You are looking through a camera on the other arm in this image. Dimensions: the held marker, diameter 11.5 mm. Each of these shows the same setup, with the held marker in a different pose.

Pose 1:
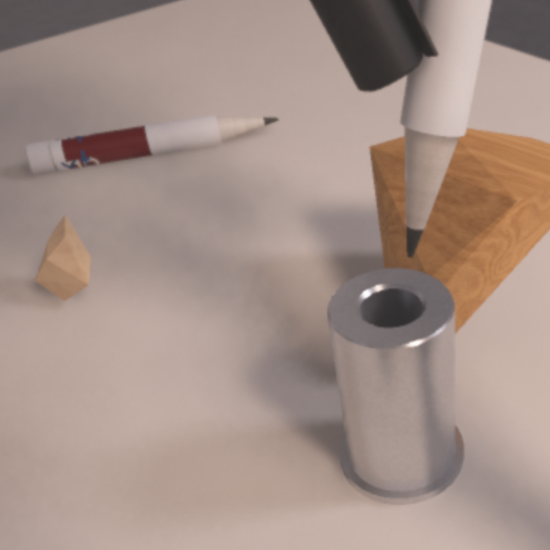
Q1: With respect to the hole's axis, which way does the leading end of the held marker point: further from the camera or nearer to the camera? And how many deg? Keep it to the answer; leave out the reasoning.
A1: Nearer, 14°
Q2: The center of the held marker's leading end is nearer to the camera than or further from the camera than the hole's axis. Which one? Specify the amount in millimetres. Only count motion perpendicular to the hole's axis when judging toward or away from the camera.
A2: Nearer, 0.5 mm
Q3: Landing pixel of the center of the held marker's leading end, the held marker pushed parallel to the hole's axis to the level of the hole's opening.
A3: (412, 305)

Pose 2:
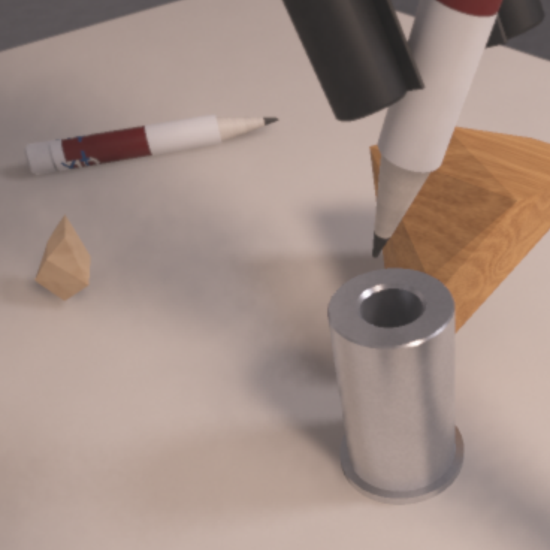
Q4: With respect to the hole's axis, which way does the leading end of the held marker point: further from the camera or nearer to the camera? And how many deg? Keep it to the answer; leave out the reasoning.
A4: Further, 6°
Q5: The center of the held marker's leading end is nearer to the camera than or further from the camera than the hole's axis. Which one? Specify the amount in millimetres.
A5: Further, 4.1 mm
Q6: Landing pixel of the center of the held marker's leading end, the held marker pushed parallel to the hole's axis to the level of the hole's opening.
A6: (378, 293)

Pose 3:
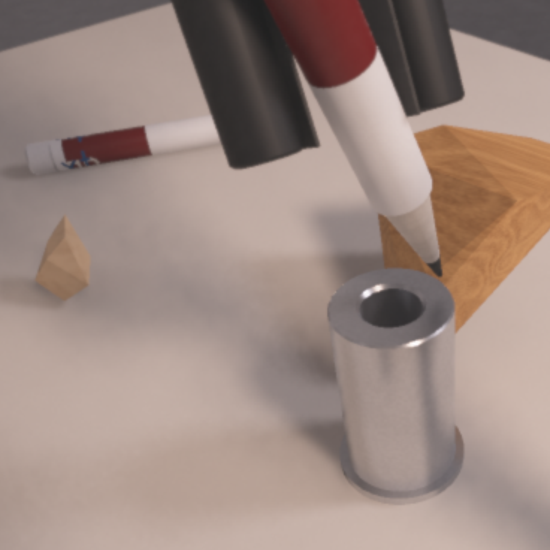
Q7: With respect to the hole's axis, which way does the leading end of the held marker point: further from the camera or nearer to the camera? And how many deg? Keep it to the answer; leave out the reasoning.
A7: Further, 13°
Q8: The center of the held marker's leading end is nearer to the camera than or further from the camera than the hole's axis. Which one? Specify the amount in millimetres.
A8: Further, 4.3 mm
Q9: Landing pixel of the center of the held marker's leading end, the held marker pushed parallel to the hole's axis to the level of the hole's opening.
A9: (440, 289)

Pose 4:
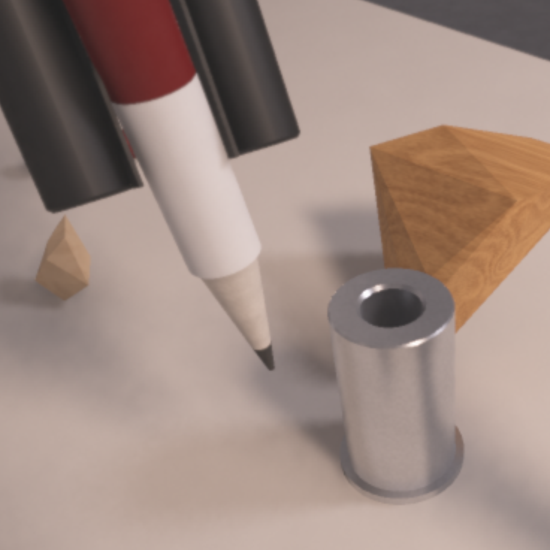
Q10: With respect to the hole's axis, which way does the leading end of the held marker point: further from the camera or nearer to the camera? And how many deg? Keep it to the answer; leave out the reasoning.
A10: Nearer, 2°
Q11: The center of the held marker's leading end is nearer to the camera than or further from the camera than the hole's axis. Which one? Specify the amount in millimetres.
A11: Nearer, 18.4 mm
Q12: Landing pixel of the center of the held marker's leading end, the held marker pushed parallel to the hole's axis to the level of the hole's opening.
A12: (275, 386)

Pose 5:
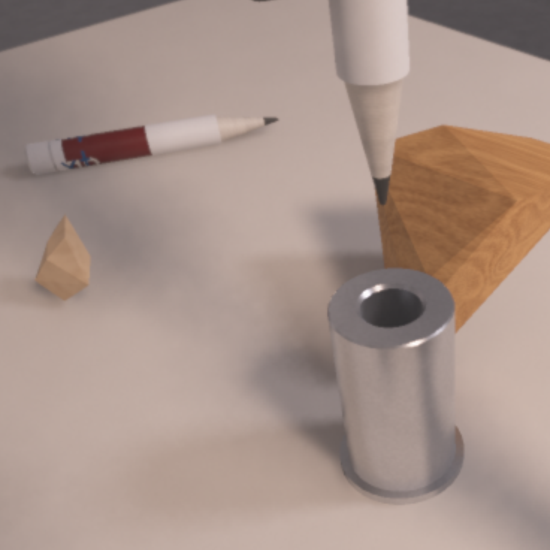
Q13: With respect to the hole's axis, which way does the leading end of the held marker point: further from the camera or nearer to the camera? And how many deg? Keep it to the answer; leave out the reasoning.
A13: 0°
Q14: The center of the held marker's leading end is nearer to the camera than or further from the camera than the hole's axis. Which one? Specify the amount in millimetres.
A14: 0.0 mm
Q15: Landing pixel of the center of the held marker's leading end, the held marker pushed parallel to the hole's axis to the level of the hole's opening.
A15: (390, 304)

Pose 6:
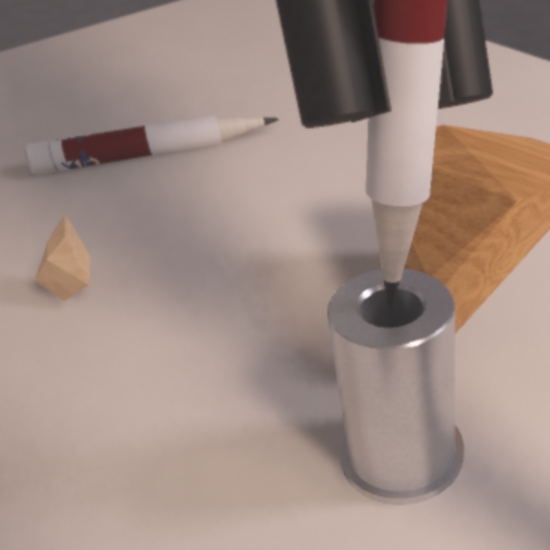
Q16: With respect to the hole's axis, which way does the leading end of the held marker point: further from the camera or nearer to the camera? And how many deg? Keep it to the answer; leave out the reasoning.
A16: Nearer, 5°
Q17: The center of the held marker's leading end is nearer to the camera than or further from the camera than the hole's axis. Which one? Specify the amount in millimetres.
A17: Further, 0.1 mm
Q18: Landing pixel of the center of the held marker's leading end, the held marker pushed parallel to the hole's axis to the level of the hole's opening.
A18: (390, 304)

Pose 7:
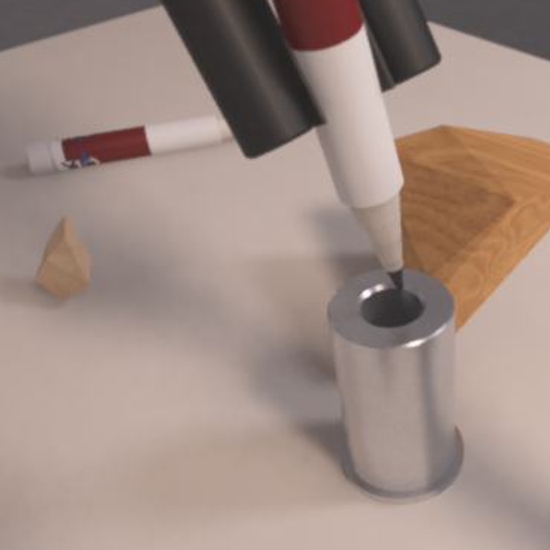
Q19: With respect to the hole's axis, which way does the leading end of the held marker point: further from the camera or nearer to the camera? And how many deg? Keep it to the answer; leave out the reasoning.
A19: Further, 4°
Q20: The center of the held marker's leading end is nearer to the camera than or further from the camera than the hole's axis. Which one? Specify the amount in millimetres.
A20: Nearer, 1.8 mm
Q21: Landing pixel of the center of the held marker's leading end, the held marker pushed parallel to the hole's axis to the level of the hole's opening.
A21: (401, 309)

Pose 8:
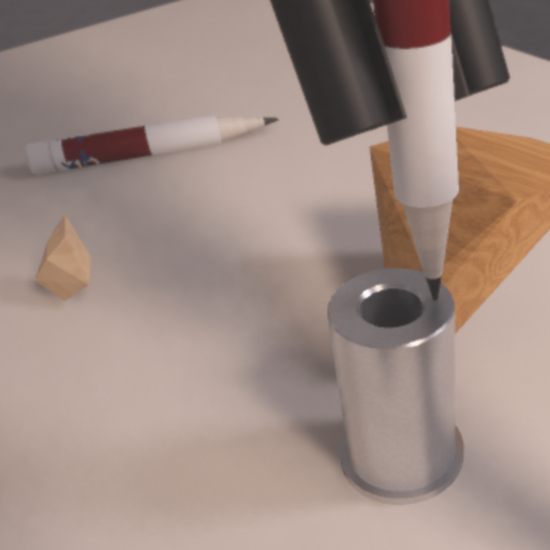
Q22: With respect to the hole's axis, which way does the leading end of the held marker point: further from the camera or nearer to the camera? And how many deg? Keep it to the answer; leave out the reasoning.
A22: Nearer, 2°
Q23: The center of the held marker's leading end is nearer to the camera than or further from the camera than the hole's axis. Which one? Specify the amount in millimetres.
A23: Further, 1.1 mm
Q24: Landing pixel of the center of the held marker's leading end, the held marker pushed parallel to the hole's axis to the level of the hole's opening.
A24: (435, 299)
